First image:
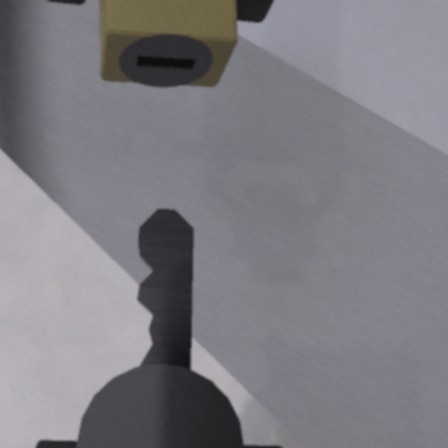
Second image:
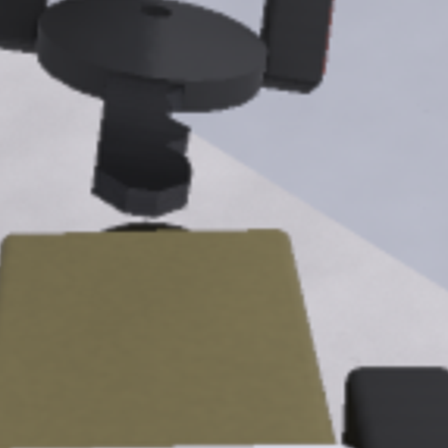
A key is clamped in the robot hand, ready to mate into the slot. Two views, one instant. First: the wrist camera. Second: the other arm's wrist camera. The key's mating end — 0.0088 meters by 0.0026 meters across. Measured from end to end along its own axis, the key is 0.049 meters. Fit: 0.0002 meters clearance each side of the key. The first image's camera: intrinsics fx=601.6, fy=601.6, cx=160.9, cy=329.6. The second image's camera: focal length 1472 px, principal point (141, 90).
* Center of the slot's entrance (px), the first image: (165, 62)
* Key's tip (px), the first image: (166, 211)
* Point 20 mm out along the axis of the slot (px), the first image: (169, 184)
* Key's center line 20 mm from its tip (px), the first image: (163, 336)
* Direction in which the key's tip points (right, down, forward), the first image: [0.02, -0.99, 0.11]
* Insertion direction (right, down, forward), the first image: [-0.03, -0.99, 0.12]
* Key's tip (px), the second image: (141, 203)
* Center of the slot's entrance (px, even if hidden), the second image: (146, 313)
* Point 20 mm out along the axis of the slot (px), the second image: (140, 182)
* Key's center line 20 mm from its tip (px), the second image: (147, 110)
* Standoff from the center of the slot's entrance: 23 mm
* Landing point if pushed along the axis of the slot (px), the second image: (147, 356)
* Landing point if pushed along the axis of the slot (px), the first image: (161, 74)
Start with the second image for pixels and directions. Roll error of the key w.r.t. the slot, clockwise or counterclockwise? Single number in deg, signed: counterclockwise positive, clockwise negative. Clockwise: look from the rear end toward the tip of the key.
9
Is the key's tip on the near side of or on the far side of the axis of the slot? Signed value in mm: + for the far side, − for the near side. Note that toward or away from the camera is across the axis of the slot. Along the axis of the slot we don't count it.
4
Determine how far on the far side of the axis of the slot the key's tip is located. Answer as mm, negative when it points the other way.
4
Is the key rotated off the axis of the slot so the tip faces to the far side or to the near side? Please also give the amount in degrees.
1° to the near side
